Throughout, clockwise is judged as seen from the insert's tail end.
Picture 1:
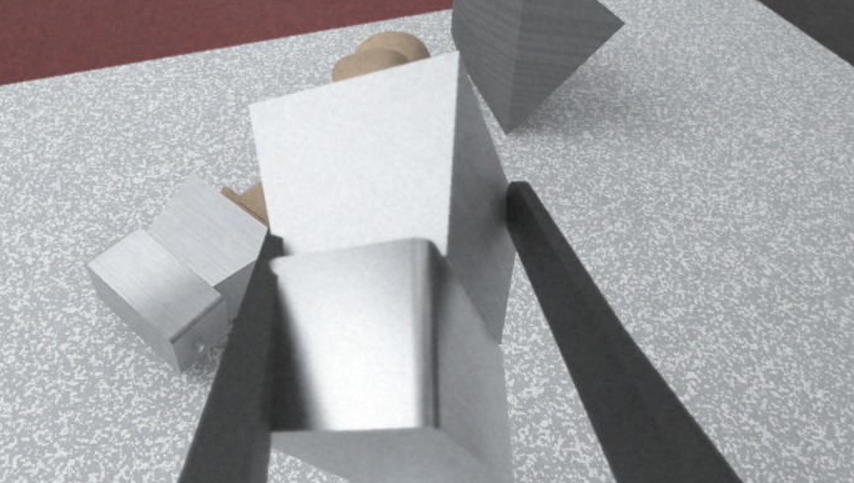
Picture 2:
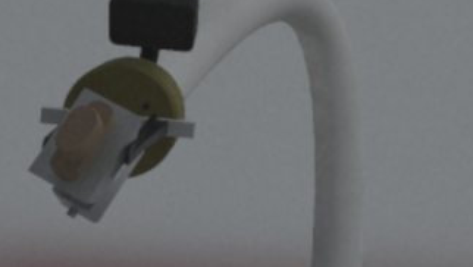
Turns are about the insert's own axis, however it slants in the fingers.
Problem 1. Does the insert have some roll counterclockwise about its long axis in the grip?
Yes
